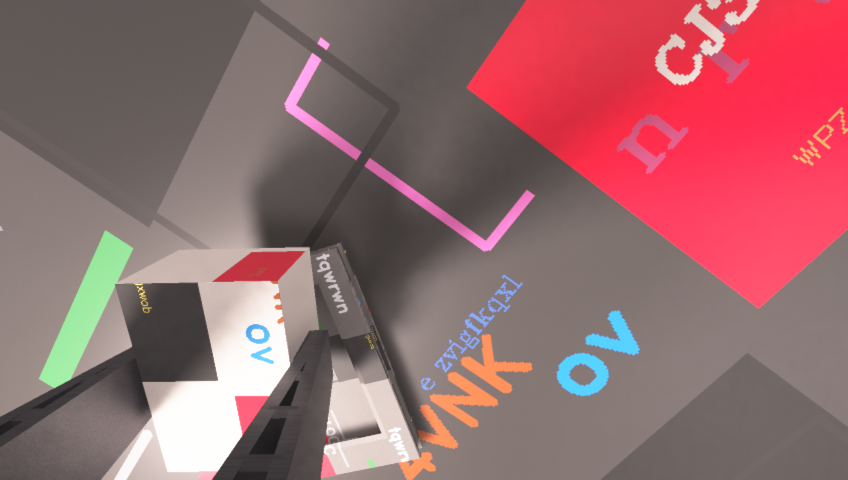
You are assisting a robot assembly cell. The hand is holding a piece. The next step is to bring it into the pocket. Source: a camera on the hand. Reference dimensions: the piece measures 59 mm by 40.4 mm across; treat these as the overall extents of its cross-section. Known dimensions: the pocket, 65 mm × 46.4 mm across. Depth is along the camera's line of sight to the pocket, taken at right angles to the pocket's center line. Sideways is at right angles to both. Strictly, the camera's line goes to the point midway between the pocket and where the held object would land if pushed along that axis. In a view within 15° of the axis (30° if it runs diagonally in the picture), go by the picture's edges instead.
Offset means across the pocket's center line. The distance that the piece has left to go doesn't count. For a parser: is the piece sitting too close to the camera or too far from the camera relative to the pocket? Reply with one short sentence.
It is too close to the camera.

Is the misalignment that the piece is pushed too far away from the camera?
No

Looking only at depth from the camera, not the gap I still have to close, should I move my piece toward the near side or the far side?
Toward the far side.

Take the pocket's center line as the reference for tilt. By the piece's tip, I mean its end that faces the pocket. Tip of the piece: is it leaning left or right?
Left.

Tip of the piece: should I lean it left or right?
Right.

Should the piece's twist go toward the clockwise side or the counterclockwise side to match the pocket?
counterclockwise

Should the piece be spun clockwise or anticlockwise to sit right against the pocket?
anticlockwise

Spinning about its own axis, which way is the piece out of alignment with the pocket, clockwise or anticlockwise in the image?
It's out clockwise.

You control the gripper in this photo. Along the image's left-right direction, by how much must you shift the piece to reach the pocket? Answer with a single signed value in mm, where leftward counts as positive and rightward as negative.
-19.6 mm
